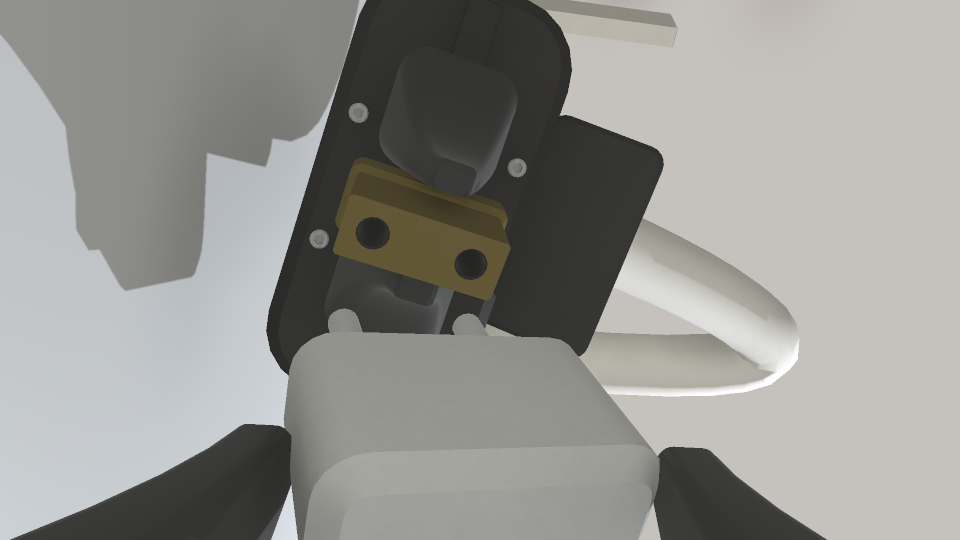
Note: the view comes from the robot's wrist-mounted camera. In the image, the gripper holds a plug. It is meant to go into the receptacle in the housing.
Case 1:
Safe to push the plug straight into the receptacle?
Not yet. Swing the plug's back end 13 degrees to the left and 5 degrees nearer to the camera, pivoting on its tip. Twist it 9 degrees clockwise, as seen from its back end. Move the plug 0.26 cm to the right and 0.22 cm nearer to the camera. Then slide it straight in.
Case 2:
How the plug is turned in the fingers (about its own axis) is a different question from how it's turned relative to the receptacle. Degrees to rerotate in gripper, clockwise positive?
-10°
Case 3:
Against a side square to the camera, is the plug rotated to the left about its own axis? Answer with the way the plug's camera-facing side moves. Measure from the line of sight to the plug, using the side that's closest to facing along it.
No
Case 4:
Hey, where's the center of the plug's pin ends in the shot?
(405, 322)
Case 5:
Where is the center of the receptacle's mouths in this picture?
(422, 249)
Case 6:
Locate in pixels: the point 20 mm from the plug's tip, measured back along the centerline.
(439, 397)
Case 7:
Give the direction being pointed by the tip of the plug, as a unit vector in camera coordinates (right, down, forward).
[-0.30, -0.41, 0.86]
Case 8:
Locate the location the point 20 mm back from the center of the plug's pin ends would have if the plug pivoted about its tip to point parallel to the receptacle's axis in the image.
(403, 388)
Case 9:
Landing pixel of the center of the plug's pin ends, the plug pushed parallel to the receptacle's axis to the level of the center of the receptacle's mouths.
(408, 260)
